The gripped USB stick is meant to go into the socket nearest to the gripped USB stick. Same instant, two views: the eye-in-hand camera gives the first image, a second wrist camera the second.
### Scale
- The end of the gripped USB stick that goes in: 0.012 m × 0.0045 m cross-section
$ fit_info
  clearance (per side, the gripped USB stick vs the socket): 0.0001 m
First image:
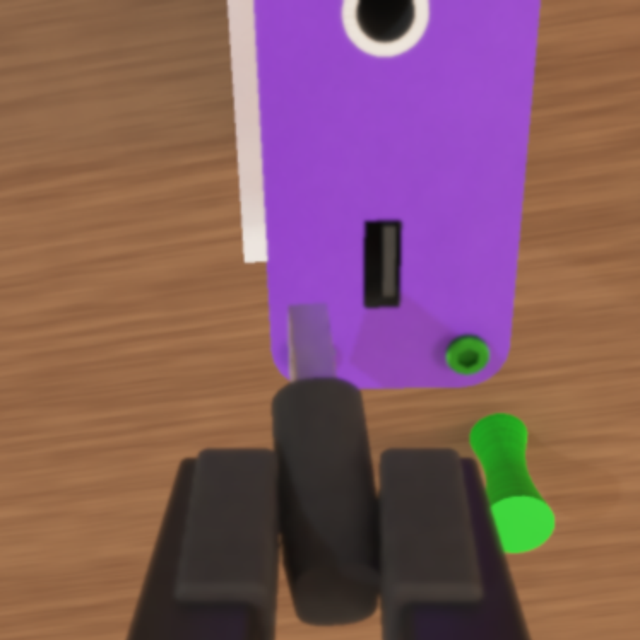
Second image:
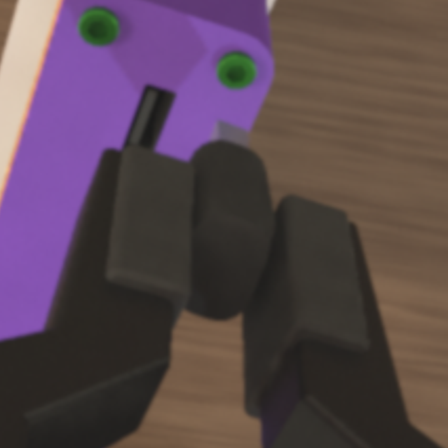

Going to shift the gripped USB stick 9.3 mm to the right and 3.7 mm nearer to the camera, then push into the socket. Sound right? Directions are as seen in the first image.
No. Swing the gripped USB stick's rear end 4.9° to the left and 16.1° nearer to the camera, pivoting on its tip. Then make that move, and guide it straight in.
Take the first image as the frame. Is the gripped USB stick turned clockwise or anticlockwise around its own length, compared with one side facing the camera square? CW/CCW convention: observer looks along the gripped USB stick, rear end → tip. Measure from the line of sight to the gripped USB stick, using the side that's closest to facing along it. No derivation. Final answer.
Clockwise
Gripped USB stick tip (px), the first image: (307, 338)
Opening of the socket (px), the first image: (382, 265)
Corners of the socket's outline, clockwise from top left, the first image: (363, 219), (402, 219), (400, 308), (363, 308)
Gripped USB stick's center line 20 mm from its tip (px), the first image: (323, 473)
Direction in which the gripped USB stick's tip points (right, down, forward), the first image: [-0.10, -0.77, 0.64]
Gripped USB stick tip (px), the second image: (217, 163)
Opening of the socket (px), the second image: (148, 122)
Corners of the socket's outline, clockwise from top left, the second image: (145, 83), (177, 92), (151, 159), (120, 150)
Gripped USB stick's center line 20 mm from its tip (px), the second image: (219, 216)
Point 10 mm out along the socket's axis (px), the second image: (144, 161)
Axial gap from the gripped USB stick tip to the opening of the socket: 11.2 mm
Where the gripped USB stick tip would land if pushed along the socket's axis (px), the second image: (217, 119)
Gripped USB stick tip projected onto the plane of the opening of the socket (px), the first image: (308, 293)
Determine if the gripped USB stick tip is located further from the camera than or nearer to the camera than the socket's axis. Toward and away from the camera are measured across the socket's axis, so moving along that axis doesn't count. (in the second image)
Nearer
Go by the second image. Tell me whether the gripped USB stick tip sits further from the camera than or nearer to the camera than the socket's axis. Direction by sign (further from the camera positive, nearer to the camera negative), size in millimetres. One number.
-1.0
